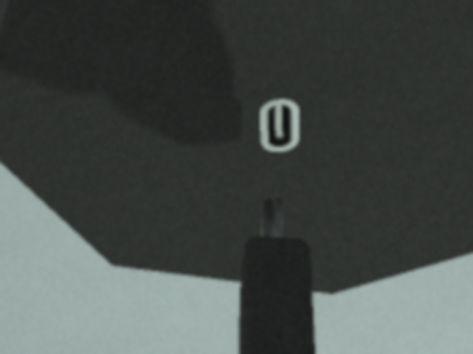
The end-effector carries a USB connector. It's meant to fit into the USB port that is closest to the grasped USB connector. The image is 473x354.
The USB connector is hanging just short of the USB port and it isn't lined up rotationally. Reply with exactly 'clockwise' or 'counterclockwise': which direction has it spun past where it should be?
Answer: clockwise

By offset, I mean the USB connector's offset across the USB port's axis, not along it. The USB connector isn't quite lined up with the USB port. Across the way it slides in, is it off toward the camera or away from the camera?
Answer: away

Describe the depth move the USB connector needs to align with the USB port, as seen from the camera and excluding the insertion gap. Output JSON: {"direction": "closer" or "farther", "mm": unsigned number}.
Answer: {"direction": "closer", "mm": 3.4}

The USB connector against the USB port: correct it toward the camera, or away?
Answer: toward the camera

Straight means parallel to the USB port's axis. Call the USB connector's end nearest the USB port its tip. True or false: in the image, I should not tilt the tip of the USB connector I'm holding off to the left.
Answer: False

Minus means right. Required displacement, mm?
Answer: -2.6 mm
